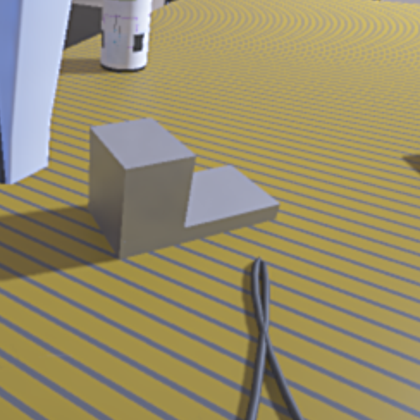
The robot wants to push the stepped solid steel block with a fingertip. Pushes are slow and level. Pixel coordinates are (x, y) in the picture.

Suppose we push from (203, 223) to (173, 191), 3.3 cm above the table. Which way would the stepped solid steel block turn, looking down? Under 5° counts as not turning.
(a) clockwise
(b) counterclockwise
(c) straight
c
